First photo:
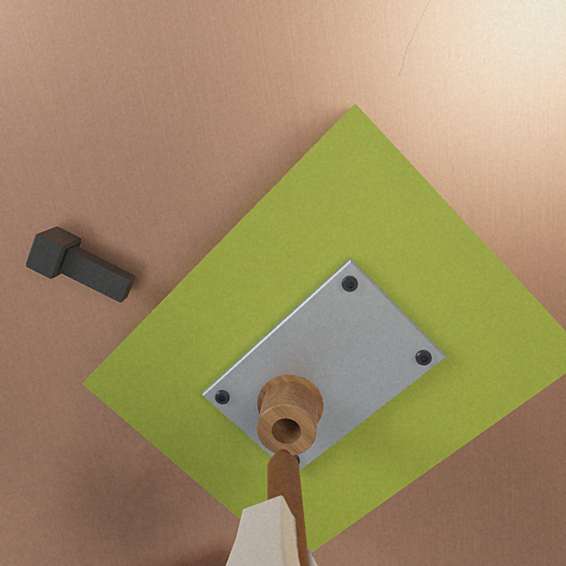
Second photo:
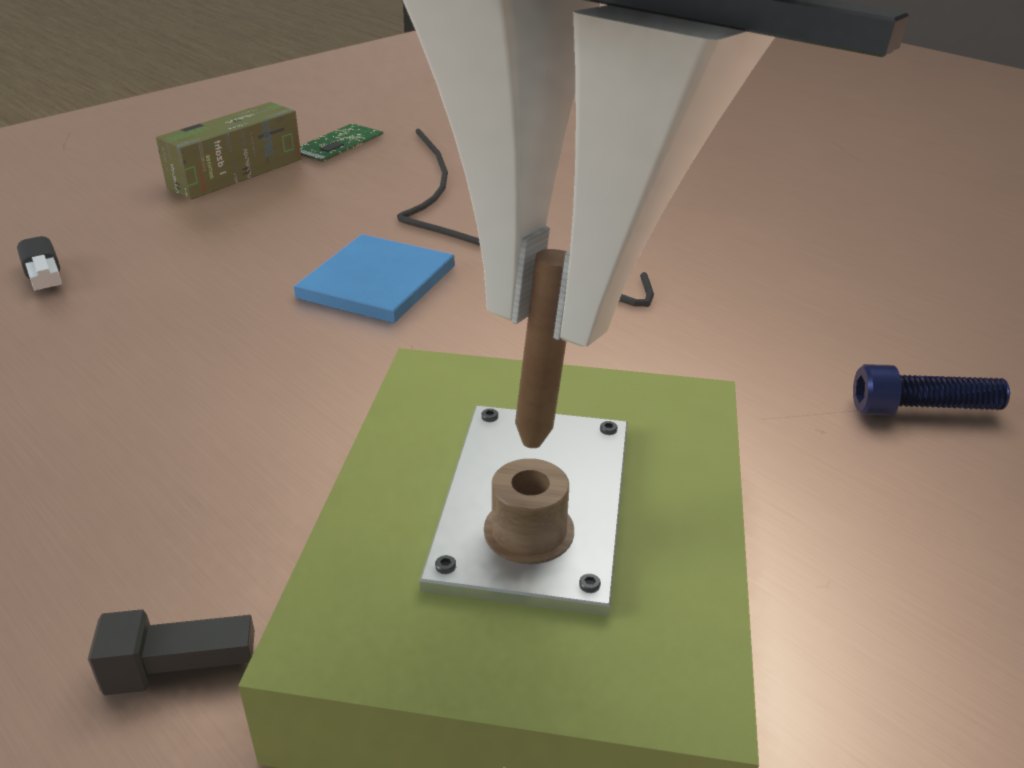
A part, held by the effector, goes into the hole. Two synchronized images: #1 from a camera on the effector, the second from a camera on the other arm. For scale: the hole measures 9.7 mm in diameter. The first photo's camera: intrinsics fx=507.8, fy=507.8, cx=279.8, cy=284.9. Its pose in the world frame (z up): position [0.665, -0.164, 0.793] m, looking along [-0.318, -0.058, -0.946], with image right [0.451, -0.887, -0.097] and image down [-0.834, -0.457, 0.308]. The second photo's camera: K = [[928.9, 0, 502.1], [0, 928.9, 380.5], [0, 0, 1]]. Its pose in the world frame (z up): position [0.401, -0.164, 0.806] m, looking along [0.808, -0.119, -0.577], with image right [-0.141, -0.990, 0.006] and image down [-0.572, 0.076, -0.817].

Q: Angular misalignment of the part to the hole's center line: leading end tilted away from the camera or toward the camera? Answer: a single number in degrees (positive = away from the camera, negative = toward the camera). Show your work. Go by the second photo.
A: If it were straight, the part would be seen about 51° from end-on
It's seen about 56° from end-on
Its back end leans 56 - 51 = 5° away from the camera, so its leading end points toward the camera
Answer: -5

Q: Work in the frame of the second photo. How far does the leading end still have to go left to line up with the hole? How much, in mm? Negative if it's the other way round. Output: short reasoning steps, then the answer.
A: Leading end at (531, 443), hole at (530, 482)
Gap along the axis ≈ 12.7 mm
Pushed straight in, it lands at (530, 482)
Its miss has a component of 0.1 px left
Scale that way ≈ 3.99 px/mm
Offset = 0.1 / 3.99 = 0.0 mm
Answer: 0.0

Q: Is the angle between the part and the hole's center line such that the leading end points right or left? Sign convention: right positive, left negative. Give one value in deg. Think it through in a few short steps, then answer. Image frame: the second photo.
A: Leading end at (531, 443)
30 mm back along its center line: (546, 333)
If it were straight, that would be at (534, 338)
The difference has a component of 11.7 px right
At about 4.44 px/mm, that's 11.7 / 4.44 = 2.6 mm
Its back end leans asin(2.6 / 30) = 5° that way, so its leading end points left
Answer: -5

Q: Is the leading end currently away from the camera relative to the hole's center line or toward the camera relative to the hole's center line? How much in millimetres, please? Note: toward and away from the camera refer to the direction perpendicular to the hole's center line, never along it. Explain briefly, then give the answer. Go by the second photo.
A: The second photo: leading end at (531, 443), hole at (530, 482)
The first photo: leading end at (282, 455), hole at (286, 431)
Let g be the gap along the axis, d the offset away from the second photo's camera, and s the offset to the right in the second photo
s ≈ 0.0 mm
In the second photo it looks 9.5 mm out along the axis: 0.75 g + 0.66 d = 9.5
In the first photo it looks 7.2 mm out along the axis: 0.56 g - 0.71 d + 0.42 s = 7.2
Solving: g = 12.7 mm, d = -0.1 mm
Answer: Toward, 0.1 mm
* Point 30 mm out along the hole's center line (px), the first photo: (276, 495)
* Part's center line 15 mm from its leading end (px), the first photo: (284, 488)
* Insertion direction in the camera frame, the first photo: [0.10, -0.31, 0.95]
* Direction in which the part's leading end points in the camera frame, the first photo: [-0.03, -0.29, 0.96]
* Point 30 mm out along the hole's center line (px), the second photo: (533, 385)
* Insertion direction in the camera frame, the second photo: [-0.01, 0.82, 0.58]
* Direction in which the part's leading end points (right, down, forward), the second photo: [-0.10, 0.86, 0.50]
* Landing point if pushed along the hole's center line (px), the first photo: (286, 431)
